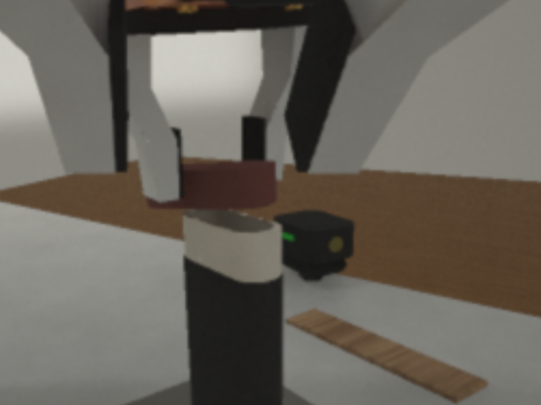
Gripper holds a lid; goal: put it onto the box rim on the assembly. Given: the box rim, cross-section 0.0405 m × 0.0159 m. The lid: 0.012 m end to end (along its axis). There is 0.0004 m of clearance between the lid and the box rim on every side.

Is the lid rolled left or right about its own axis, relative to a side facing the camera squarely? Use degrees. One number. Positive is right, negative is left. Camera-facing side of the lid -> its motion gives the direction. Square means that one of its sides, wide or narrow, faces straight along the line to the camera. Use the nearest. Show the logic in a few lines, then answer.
Across its lower end, its midline runs from (153, 203) to (274, 203)
Square to the camera, that would run from (142, 209) to (278, 197)
So it's rolled about 28° left
=> -28
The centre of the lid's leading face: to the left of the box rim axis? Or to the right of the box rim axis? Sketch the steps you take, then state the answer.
Lower end at (209, 203), box rim at (228, 219)
Gap along the axis ≈ 4.7 mm
Pushed straight on, it lands at (210, 217)
Its miss has a component of 18.4 px left
Scale that way ≈ 3.08 px/mm
Offset = 18.4 / 3.08 = 6.0 mm
=> left
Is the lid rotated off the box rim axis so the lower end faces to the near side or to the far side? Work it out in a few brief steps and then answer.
If it were straight, the lid would be seen about 76° from end-on
It's seen about 80° from end-on
Its rear end leans 80 - 76 = 4° to the far side, so its lower end points to the near side
=> near side
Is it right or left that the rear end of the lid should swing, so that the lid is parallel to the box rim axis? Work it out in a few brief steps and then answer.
Lower end at (209, 203)
10 mm back along its center line: (207, 173)
If it were straight, that would be at (208, 173)
The difference has a component of 1.2 px left
At about 3.11 px/mm, that's 1.2 / 3.11 = 0.4 mm
Its rear end leans asin(0.4 / 10) = 2° that way, so its lower end points right
=> right
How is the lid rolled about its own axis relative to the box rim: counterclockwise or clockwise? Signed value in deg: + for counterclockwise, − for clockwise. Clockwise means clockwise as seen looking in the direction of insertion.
+27
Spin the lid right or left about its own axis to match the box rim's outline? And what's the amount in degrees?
left, 27°
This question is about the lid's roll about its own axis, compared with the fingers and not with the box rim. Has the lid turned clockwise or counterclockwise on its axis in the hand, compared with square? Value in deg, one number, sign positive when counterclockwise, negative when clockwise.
+31
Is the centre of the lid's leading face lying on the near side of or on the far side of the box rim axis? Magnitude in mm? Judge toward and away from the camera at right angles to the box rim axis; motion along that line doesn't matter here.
Can't tell exactly from this view: probably between 2.0 mm to the near side and 10.0 mm to the far side. I'd look again from closer, or from another side.
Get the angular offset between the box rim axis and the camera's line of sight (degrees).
75°
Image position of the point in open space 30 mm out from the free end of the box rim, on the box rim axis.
(226, 125)
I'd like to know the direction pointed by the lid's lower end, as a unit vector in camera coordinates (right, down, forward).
[0.10, 0.96, 0.24]
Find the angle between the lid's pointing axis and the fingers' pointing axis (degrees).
6°
